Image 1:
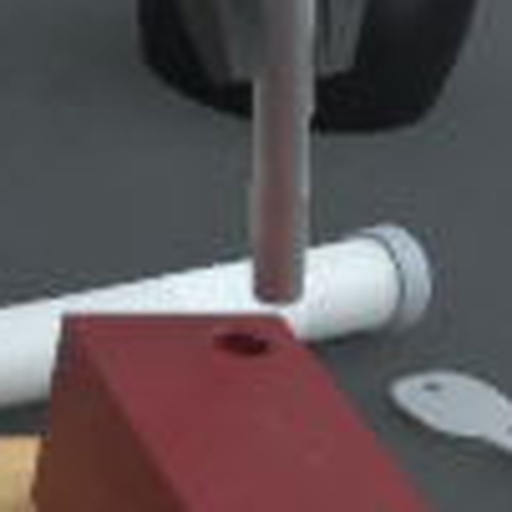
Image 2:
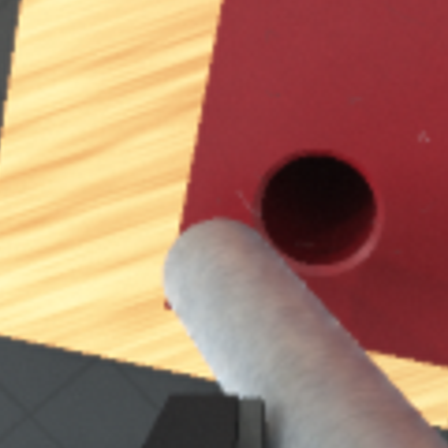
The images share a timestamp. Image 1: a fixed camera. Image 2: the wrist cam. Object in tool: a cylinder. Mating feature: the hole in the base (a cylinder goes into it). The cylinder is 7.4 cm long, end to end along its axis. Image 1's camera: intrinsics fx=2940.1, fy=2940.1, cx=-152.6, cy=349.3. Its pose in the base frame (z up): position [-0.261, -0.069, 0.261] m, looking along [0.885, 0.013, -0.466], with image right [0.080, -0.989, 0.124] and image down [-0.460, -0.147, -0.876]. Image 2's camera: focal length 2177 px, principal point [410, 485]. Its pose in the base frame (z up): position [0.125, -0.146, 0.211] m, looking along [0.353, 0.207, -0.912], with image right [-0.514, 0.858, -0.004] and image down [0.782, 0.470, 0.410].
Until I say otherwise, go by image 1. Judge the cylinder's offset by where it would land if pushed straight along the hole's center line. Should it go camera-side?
Yes.
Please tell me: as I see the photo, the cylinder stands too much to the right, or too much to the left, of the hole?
Too much to the right
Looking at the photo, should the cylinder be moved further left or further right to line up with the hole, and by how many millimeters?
Further left, 4.0 mm
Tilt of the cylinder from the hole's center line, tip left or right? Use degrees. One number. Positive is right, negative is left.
8.5
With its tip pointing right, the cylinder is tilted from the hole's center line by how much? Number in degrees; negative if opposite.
8.5
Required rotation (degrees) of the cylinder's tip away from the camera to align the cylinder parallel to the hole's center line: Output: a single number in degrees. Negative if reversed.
-13.3
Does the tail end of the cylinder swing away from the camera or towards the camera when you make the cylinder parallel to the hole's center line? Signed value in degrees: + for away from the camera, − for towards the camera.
13.3
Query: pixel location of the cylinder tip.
[277, 290]
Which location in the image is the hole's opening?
[241, 341]
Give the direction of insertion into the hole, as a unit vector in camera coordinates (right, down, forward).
[-0.12, 0.88, 0.47]
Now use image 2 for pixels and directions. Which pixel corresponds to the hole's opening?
[318, 213]
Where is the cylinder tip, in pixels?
[219, 275]
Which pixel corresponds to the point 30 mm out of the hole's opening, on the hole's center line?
[299, 345]
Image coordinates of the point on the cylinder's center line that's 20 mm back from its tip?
[269, 341]
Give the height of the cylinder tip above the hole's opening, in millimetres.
7.1
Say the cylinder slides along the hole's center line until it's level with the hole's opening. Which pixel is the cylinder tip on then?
[226, 247]
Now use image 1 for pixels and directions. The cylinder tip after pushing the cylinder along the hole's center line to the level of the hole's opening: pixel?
[269, 328]
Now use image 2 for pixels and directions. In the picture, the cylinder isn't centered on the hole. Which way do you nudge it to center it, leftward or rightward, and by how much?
Rightward, 6.6 mm
